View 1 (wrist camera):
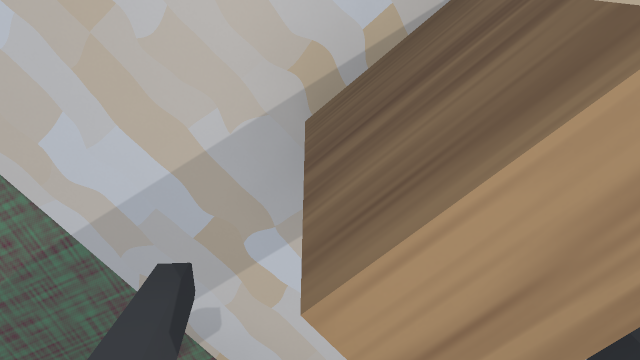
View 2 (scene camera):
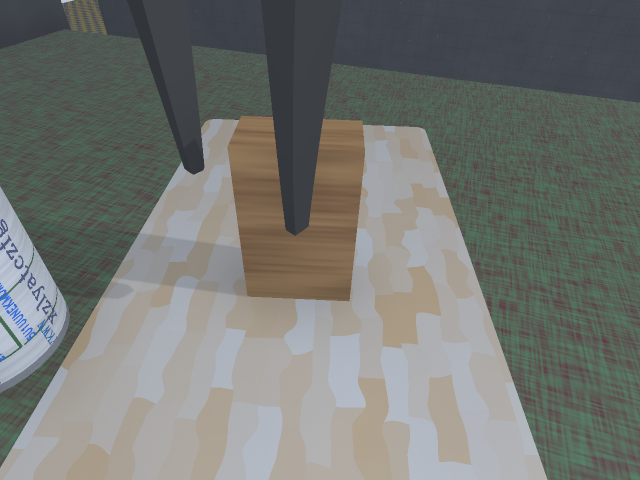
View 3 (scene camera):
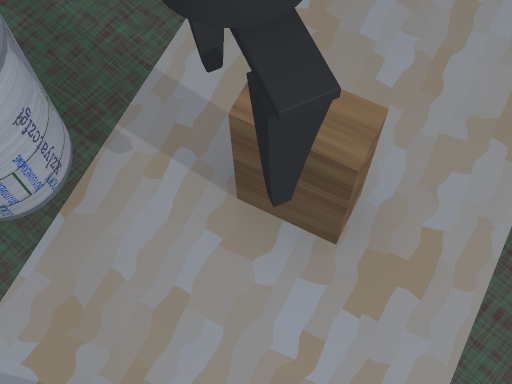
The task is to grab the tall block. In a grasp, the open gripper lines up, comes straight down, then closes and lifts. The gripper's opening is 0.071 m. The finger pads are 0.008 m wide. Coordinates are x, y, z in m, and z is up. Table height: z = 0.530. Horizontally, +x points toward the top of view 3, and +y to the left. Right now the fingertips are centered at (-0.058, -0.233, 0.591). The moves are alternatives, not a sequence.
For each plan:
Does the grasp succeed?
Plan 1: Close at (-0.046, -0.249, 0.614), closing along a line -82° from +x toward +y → No
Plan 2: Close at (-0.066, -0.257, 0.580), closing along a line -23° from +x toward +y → Yes
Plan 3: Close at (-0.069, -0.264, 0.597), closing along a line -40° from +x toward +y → Yes
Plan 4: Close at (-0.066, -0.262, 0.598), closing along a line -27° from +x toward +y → Yes
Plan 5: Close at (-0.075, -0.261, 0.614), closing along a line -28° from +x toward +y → Yes
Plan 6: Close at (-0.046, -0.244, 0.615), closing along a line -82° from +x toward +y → No
